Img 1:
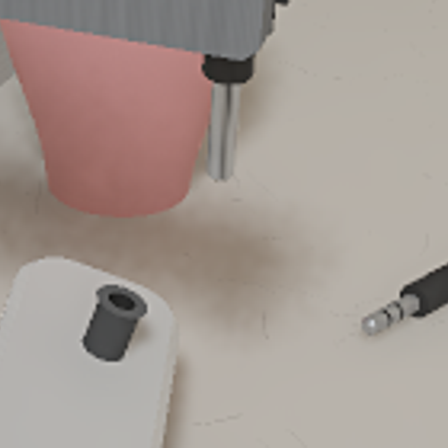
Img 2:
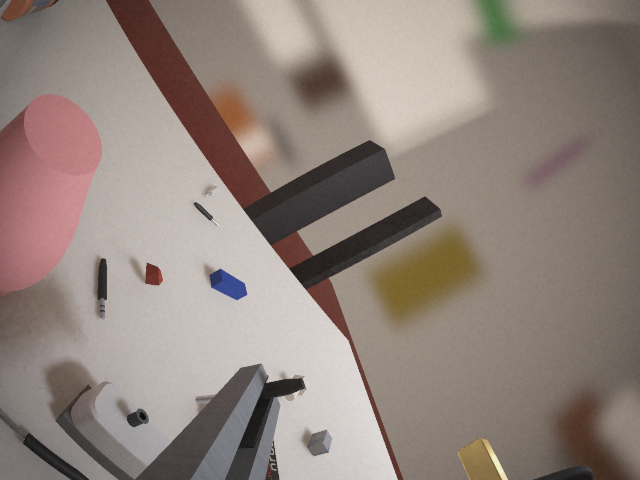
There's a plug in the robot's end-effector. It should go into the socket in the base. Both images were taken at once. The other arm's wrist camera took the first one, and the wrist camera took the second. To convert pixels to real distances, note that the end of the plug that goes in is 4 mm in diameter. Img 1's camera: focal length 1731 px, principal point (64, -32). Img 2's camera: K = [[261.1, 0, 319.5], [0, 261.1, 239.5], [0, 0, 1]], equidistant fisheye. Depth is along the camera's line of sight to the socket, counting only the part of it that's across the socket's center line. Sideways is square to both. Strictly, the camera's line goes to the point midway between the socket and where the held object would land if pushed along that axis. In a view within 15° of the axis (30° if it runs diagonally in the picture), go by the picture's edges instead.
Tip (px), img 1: (219, 175)
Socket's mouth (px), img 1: (122, 301)
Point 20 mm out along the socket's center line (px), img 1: (165, 193)
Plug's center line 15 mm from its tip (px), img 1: (226, 88)
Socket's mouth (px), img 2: (142, 416)
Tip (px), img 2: (196, 400)
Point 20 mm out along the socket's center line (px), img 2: (169, 403)
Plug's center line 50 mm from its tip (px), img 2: (294, 385)
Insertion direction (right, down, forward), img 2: [-0.83, 0.51, -0.21]
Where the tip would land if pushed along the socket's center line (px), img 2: (155, 419)
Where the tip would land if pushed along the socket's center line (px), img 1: (150, 341)
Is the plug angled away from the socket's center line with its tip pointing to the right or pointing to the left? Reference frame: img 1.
Right
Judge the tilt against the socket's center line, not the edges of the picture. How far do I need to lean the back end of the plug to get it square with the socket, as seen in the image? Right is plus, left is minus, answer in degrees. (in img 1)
14°
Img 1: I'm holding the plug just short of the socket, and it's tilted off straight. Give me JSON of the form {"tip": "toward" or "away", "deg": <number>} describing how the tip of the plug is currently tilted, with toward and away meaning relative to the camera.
{"tip": "away", "deg": 12}
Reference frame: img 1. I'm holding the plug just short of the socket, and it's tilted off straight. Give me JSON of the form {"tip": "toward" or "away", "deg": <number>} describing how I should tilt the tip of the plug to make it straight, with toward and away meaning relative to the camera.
{"tip": "toward", "deg": 12}
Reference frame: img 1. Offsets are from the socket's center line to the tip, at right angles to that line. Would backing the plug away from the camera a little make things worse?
No
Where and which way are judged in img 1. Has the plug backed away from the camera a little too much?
No
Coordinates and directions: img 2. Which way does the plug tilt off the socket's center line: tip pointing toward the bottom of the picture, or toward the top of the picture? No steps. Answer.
Up
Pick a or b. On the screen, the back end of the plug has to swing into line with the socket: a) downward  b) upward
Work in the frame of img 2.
b
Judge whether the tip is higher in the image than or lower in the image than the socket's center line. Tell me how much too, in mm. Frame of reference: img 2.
Lower, 4.4 mm
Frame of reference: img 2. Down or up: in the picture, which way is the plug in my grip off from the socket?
down
